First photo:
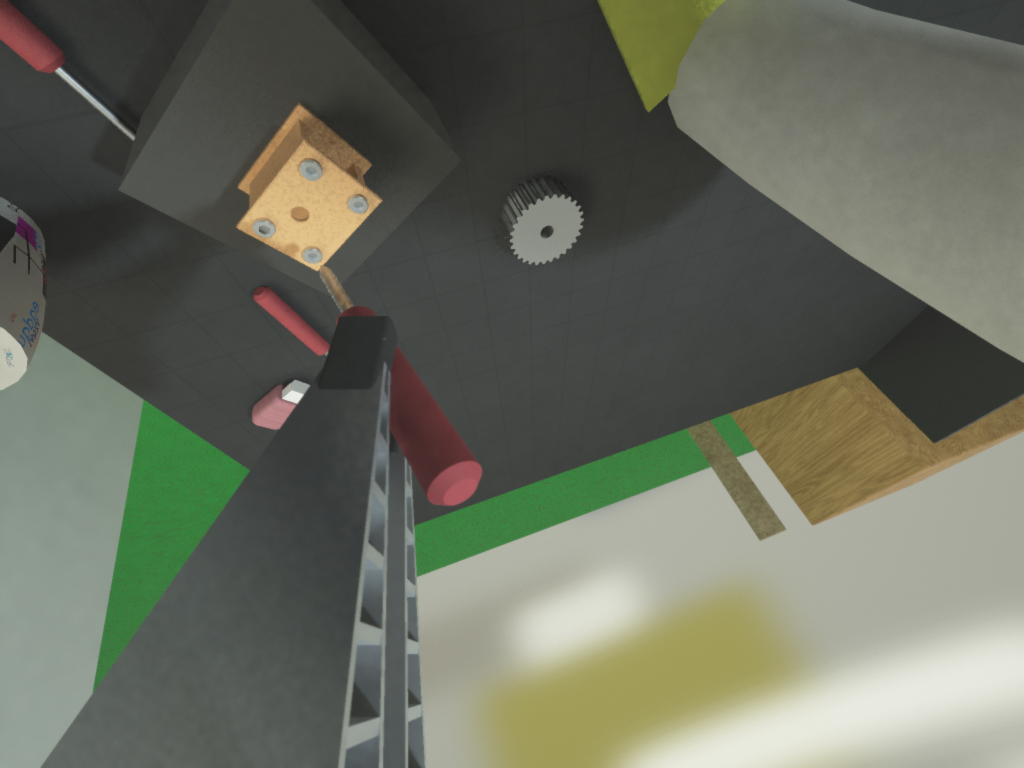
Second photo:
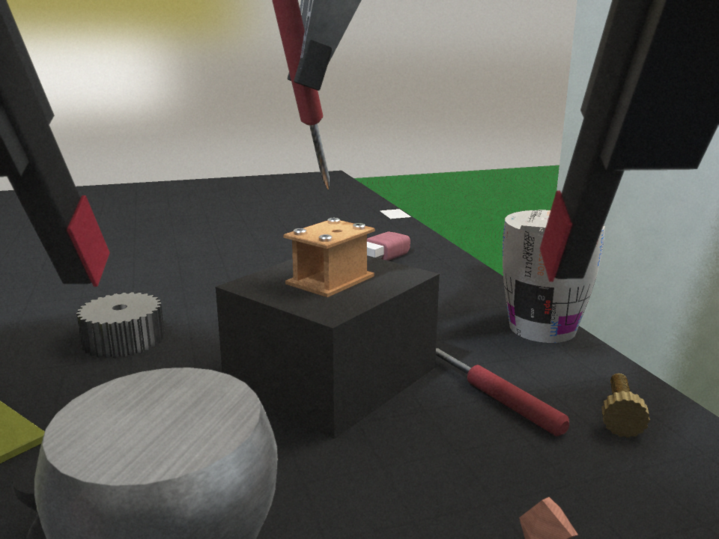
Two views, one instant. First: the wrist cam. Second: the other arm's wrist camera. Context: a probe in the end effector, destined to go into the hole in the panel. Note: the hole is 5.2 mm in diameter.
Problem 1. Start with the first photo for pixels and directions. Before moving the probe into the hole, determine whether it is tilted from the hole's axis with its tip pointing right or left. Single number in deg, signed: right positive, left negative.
-10
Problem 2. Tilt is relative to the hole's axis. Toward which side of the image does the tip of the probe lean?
Left
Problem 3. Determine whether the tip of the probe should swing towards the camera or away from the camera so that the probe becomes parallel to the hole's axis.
Towards
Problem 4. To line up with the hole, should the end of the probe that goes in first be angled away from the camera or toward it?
toward
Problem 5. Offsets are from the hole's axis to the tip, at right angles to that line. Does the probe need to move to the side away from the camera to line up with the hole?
No
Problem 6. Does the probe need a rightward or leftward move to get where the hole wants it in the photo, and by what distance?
Leftward, 4.2 mm
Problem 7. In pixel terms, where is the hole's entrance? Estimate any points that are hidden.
[300, 214]
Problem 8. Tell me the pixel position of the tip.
[321, 265]
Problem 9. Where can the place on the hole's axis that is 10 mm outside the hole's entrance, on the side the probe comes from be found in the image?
[302, 233]
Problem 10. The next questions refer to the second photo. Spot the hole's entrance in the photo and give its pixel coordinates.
[336, 230]
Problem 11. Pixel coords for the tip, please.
[328, 189]
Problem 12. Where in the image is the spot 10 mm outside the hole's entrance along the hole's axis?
[336, 210]
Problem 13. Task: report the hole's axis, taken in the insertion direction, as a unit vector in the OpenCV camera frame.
[0.00, 0.94, 0.33]
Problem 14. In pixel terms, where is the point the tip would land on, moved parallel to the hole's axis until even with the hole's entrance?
[328, 228]
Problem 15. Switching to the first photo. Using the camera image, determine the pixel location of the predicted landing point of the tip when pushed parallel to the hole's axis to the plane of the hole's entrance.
[316, 228]
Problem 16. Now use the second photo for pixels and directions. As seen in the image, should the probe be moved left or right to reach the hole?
Right
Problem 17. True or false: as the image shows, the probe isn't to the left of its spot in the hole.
False
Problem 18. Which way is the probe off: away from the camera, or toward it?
away
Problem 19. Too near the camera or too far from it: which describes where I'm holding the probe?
Too far from it.
